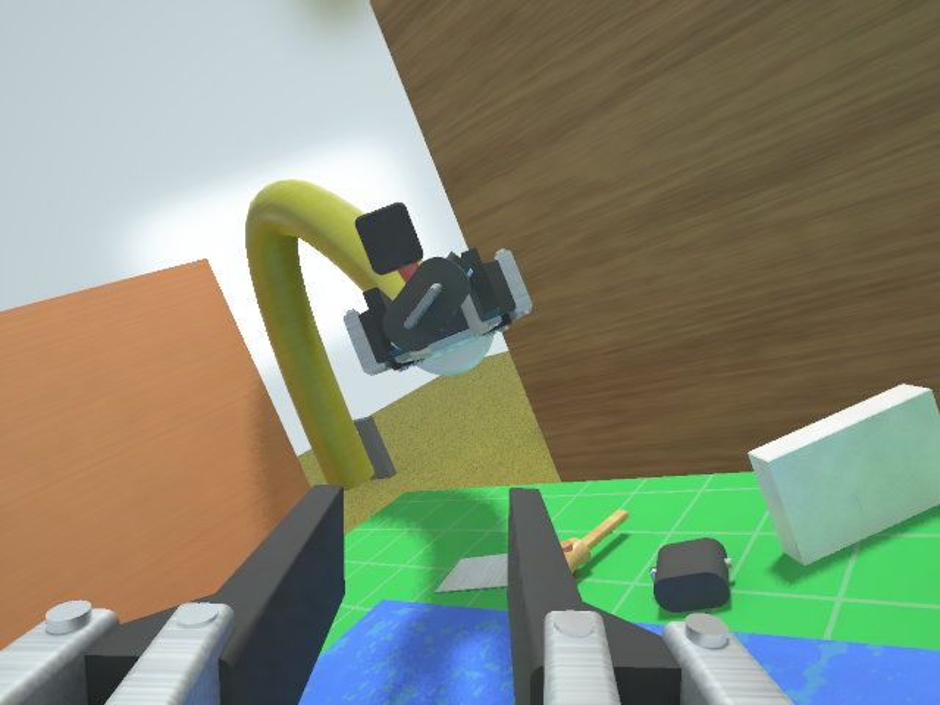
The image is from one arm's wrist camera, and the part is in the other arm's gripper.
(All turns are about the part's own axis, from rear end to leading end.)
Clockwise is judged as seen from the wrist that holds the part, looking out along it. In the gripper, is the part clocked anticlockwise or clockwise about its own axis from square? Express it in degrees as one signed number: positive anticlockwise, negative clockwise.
-31
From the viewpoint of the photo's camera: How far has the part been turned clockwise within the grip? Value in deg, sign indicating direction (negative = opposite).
-31
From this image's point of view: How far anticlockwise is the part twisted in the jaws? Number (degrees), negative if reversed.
31
